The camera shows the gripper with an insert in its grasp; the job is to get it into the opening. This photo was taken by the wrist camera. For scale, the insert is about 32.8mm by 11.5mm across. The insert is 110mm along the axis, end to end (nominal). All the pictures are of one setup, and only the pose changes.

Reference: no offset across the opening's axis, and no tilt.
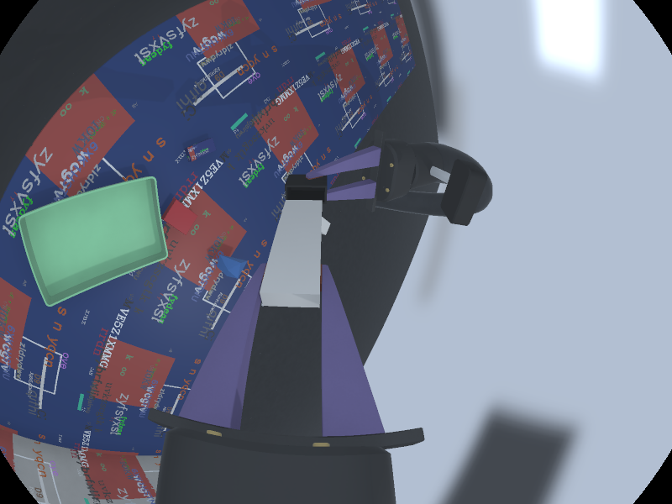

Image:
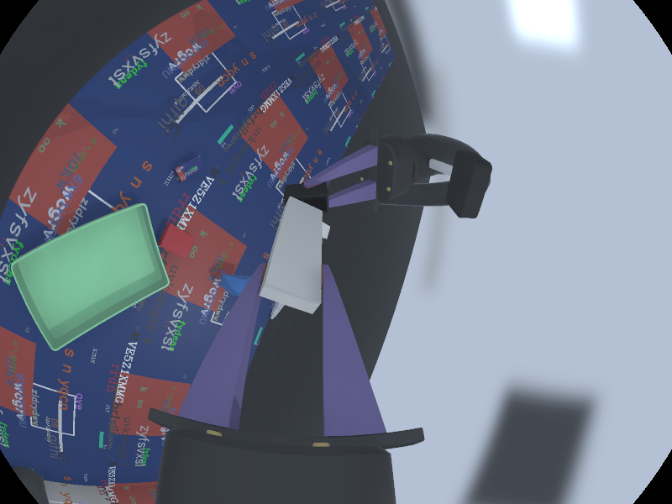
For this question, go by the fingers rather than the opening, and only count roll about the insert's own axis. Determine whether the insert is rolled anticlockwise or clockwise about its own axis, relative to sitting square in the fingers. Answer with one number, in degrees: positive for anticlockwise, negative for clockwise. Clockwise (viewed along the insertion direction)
-26.4
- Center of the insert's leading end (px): [303, 208]
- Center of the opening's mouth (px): [306, 205]
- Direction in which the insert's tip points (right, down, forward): [-0.04, -0.60, 0.80]

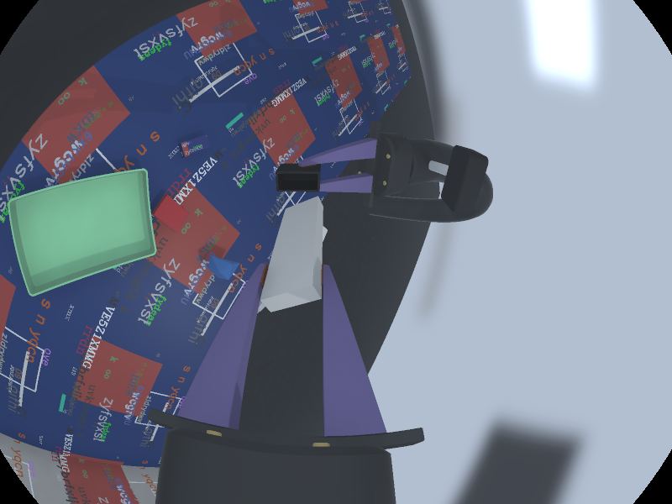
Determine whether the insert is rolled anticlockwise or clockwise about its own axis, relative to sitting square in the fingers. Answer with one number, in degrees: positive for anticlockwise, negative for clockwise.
+24.2
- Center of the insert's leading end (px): [304, 207]
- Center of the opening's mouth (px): [297, 181]
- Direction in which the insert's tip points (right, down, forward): [-0.03, -0.61, 0.79]

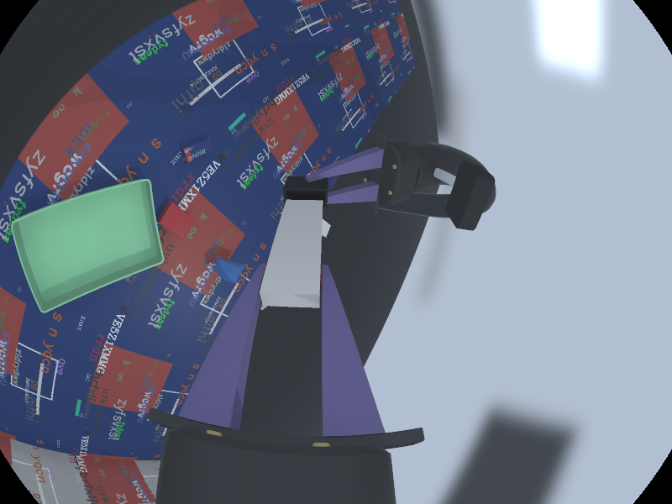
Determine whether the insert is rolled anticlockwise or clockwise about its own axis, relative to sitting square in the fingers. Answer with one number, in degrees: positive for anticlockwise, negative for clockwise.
0.0
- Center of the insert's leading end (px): [304, 205]
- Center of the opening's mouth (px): [305, 198]
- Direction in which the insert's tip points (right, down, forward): [-0.03, -0.63, 0.78]

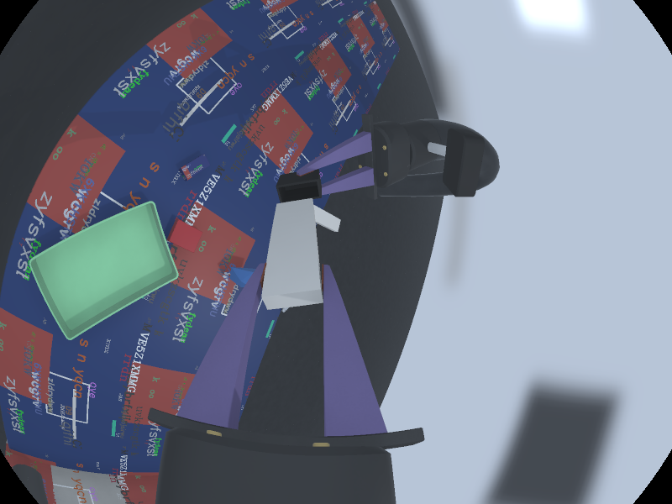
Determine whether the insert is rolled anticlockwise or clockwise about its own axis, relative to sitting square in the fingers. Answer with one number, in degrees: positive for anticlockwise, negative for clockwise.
+8.3
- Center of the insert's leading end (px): [295, 206]
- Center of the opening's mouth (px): [298, 192]
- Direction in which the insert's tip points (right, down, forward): [-0.12, -0.62, 0.78]

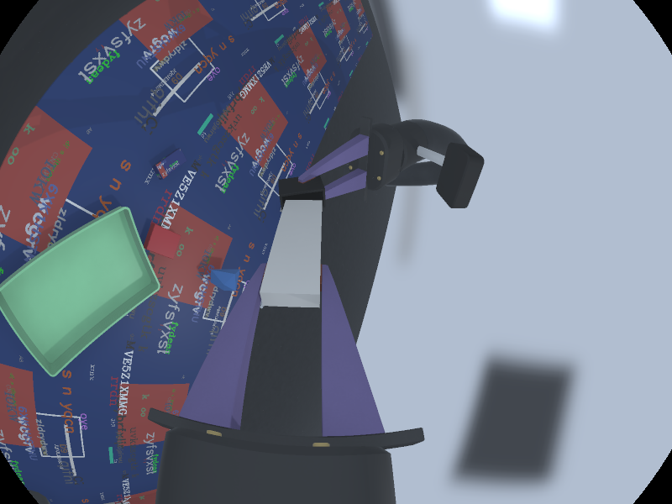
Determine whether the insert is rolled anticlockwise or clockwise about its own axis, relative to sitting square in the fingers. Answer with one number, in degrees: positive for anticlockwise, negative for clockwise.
0.0
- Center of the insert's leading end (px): [304, 205]
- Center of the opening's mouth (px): [303, 201]
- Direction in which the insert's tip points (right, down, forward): [-0.03, -0.63, 0.78]

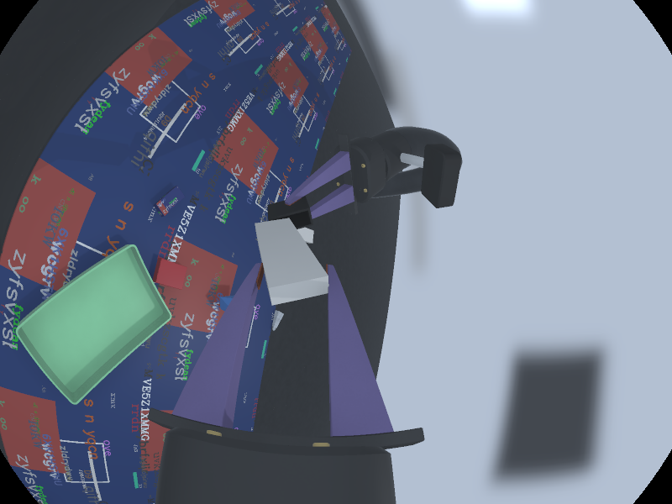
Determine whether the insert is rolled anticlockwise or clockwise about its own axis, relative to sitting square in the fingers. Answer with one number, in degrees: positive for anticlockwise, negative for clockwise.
+3.6
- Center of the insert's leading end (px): [272, 226]
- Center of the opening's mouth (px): [291, 222]
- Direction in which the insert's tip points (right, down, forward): [-0.36, -0.41, 0.84]

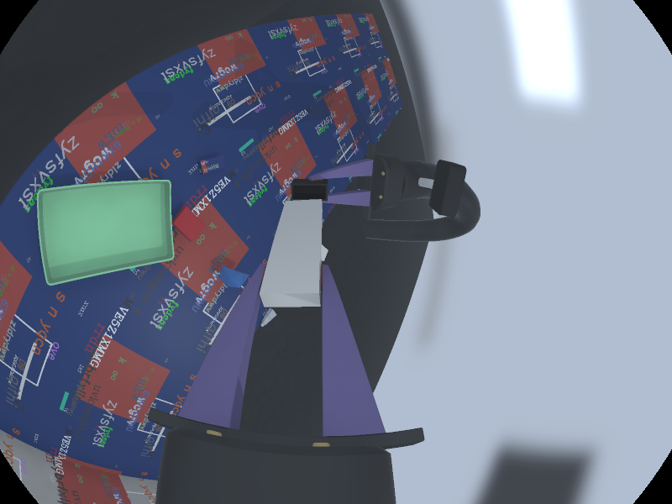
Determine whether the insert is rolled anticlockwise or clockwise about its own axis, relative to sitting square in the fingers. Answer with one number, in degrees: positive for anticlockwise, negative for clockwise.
+4.1
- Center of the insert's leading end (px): [304, 205]
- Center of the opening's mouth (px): [309, 192]
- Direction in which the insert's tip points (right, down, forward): [-0.03, -0.63, 0.78]
